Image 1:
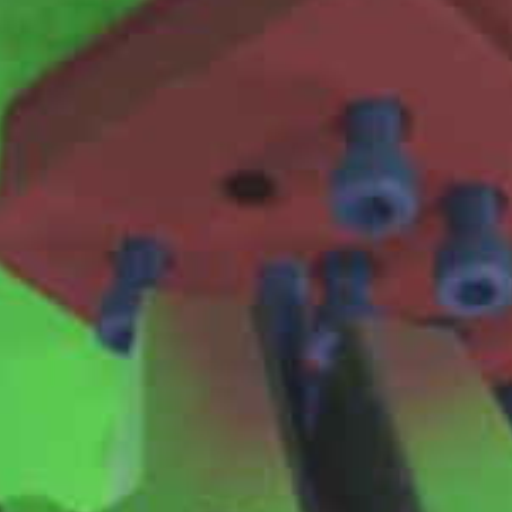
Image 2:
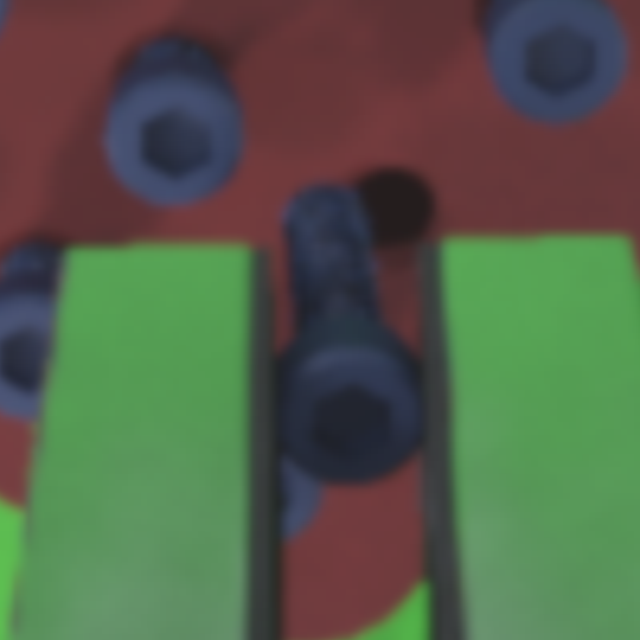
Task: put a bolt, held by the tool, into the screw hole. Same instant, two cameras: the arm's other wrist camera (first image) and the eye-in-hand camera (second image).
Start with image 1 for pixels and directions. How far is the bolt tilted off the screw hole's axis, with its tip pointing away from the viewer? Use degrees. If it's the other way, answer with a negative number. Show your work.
Tip at (282, 274)
10 mm back along its center line: (280, 353)
If it were straight, that would be at (279, 355)
The difference has a component of 2.3 px toward the viewer
At about 6.13 px/mm, that's 2.3 / 6.13 = 0.4 mm
Its rear end leans asin(0.4 / 10) = 2° that way, so its tip points away from the viewer
Answer: 2
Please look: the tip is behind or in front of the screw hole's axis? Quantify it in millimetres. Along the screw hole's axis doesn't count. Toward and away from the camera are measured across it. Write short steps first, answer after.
Image 1: tip at (282, 274), screw hole at (248, 195)
Image 2: tip at (323, 219), screw hole at (391, 213)
Let g be the gap along the axis, d the offset away from image 1's camera, and s the offset to the right in image 1
s ≈ 3.8 mm
In image 1 it looks 7.6 mm out along the axis: 0.75 g + 0.66 d - 0.01 s = 7.6
In image 2 it looks -0.5 mm out along the axis: 0.36 g - 0.93 d + 0.04 s = -0.5
Solving: g = 7.1 mm, d = 3.5 mm
Answer: behind, 3.5 mm
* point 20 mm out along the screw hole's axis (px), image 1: (239, 356)
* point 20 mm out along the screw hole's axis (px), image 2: (419, 343)
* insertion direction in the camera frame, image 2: [-0.03, -0.30, 0.95]
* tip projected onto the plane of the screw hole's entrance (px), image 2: (317, 177)
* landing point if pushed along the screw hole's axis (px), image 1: (284, 218)
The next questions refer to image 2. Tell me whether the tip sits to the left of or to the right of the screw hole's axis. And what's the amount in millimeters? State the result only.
left, 4.0 mm
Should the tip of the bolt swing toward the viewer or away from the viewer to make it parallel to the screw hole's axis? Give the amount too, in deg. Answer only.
away, 2°
